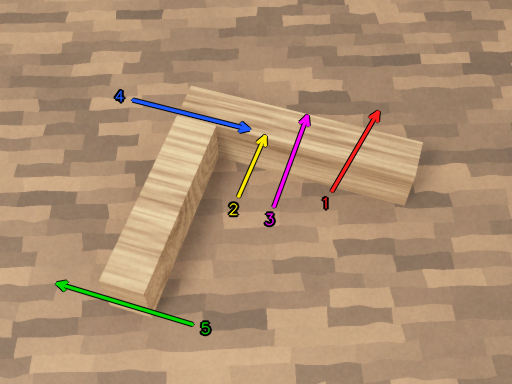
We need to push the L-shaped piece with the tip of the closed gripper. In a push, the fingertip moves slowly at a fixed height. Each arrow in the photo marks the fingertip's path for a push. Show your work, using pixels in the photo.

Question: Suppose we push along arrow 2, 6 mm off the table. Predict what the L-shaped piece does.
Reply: Center of mass: (241, 173)
Path: (238, 196) to (264, 136)
Looking along the push, its line passes 2 mm right of the center of mass.
That leaves almost no lever to turn it.
Answer: It slides along with almost no turn.
